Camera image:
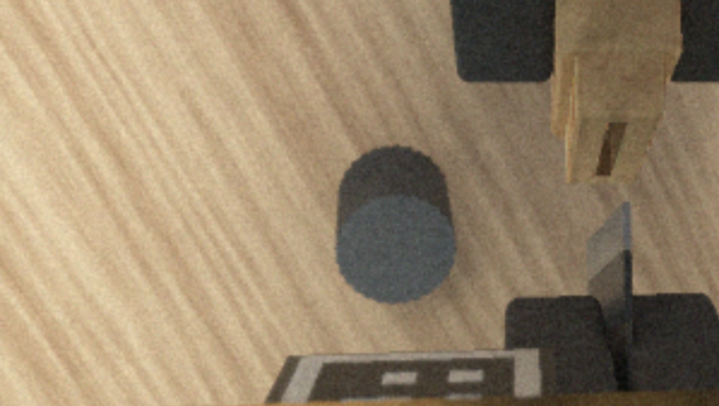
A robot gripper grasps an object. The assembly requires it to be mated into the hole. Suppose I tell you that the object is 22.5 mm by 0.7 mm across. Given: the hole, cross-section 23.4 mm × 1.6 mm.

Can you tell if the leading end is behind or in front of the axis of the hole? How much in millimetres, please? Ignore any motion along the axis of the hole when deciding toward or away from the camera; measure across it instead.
Behind, 4.4 mm

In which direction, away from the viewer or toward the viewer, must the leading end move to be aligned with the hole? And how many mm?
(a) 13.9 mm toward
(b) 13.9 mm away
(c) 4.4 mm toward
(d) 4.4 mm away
c

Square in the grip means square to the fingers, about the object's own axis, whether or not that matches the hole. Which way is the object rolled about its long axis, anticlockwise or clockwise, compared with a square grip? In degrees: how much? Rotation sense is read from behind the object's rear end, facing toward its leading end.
Clockwise, 5°

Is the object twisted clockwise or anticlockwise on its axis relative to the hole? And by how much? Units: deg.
Clockwise, 5°

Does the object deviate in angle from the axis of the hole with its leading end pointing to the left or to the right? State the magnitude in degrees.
0°
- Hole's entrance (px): x=610, y=153
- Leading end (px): x=606, y=223
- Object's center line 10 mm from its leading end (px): x=608, y=333
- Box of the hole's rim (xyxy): [594, 123, 628, 179]
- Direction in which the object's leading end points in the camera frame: [-0.03, -0.96, 0.26]
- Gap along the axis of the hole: 5.7 mm
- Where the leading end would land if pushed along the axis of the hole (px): x=605, y=164
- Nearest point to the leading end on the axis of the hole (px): x=611, y=215
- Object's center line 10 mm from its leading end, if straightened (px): x=608, y=333
